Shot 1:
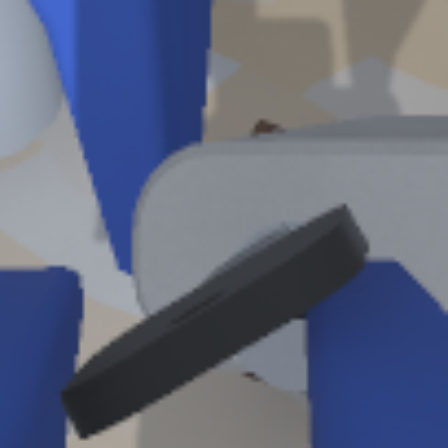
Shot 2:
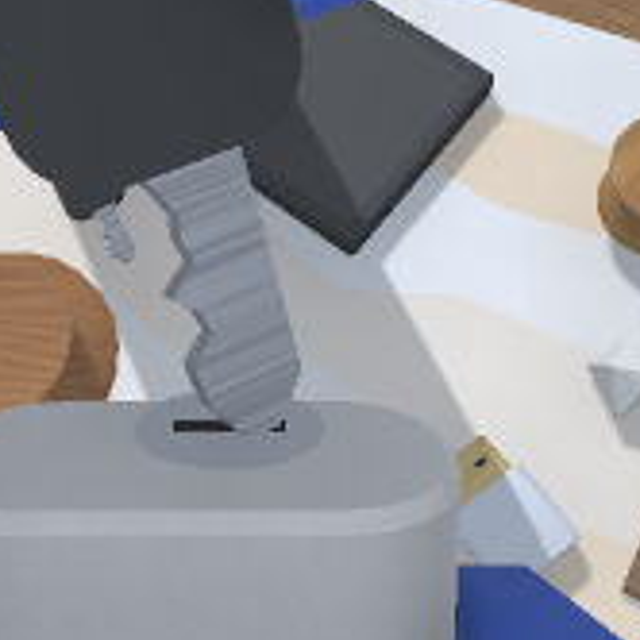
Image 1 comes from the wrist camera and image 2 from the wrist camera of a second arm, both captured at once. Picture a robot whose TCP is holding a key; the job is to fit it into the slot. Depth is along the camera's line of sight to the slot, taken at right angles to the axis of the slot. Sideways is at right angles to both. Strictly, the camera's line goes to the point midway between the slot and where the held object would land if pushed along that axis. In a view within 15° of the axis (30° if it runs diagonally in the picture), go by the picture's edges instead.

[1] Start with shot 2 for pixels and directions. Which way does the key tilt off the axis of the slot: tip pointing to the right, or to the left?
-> right

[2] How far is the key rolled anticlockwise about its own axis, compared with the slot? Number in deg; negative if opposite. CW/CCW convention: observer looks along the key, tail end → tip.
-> 29

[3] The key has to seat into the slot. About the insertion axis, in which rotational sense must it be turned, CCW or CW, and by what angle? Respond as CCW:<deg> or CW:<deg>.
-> CW:29

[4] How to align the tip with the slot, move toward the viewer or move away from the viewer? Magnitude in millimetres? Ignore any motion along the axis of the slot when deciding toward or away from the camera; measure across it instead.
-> away, 5 mm

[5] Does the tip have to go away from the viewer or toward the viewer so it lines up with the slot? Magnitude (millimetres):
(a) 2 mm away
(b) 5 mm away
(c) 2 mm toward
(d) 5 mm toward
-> b

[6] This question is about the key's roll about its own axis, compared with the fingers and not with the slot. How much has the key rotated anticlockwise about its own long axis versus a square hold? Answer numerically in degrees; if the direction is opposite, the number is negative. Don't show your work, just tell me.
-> 29
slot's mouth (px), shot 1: (296, 306)
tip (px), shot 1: (263, 250)
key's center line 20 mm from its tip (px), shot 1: (236, 290)
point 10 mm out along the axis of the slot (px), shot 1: (254, 328)
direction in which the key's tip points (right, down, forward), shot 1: [0.08, 0.11, 0.99]
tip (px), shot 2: (258, 428)
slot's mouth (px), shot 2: (229, 426)
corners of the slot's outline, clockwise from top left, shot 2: (174, 420), (284, 420), (285, 432), (172, 432)
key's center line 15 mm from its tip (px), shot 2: (197, 220)
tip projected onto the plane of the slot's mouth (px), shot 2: (258, 455)
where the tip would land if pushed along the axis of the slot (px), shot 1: (271, 247)

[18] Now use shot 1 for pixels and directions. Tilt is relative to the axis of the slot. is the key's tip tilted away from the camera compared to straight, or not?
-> yes

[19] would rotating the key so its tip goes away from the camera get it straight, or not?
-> no
